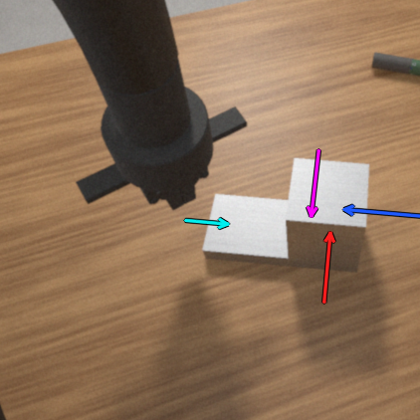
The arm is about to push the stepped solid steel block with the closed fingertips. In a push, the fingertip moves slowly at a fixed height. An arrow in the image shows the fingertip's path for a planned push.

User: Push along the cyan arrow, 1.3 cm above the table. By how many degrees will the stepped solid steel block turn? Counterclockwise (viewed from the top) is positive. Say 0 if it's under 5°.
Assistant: 0

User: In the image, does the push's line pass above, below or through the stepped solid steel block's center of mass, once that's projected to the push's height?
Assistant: Through it

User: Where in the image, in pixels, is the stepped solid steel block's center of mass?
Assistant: (311, 220)

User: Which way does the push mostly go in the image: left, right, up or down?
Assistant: right

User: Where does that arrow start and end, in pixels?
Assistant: From (185, 220) to (227, 224)
